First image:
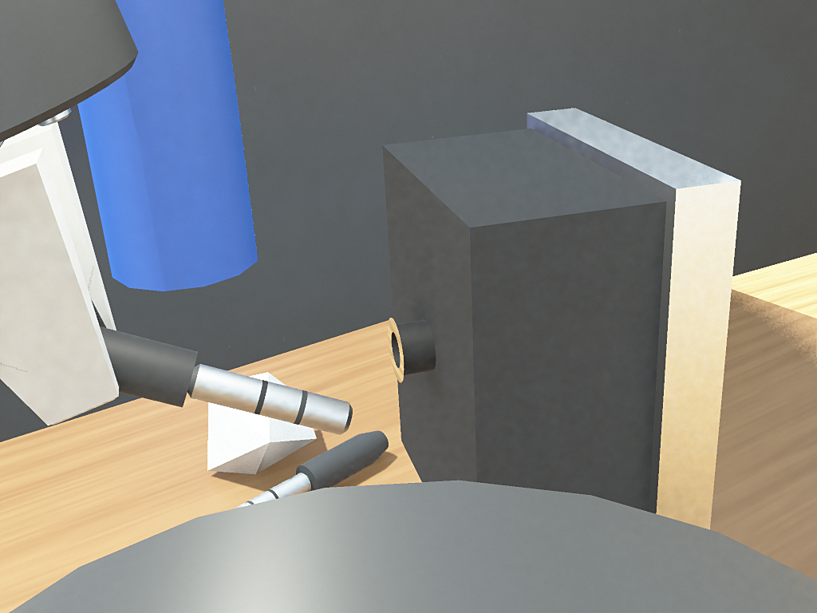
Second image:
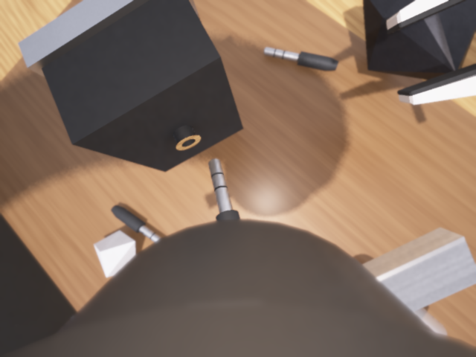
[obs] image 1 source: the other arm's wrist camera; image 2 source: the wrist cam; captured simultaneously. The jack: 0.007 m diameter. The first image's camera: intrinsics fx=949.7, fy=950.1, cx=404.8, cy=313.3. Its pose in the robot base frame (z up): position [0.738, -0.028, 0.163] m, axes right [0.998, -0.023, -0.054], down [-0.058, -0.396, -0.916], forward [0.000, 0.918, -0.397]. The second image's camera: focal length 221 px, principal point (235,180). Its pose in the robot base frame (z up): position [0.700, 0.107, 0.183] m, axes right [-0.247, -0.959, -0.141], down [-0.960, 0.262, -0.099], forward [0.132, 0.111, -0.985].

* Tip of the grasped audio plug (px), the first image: (349,419)
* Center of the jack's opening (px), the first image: (395,350)
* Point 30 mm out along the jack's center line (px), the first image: (237,375)
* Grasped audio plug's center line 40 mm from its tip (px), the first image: (134,365)
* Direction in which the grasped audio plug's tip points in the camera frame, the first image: [0.94, 0.26, 0.22]
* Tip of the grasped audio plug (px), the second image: (213,161)
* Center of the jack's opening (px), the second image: (188,142)
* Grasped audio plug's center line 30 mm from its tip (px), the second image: (227,215)
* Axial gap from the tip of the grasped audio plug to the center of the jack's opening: 10.9 mm
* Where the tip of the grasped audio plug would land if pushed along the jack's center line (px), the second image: (204,143)
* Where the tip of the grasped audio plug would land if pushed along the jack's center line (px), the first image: (405,409)
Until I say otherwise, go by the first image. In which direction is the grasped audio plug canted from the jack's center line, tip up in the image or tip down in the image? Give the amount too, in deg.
Down, 24 deg
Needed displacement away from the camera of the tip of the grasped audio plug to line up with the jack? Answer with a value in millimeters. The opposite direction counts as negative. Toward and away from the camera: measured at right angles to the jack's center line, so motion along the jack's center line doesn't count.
0.1
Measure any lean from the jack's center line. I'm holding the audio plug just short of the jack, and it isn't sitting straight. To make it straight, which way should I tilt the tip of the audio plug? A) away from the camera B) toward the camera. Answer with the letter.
B
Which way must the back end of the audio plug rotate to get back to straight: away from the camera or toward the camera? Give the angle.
Away from the camera, 3°
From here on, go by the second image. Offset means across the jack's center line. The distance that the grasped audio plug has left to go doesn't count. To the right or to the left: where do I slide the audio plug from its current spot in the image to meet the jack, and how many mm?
To the left, 6.9 mm
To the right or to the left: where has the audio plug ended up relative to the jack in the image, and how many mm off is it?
To the right, 6.9 mm
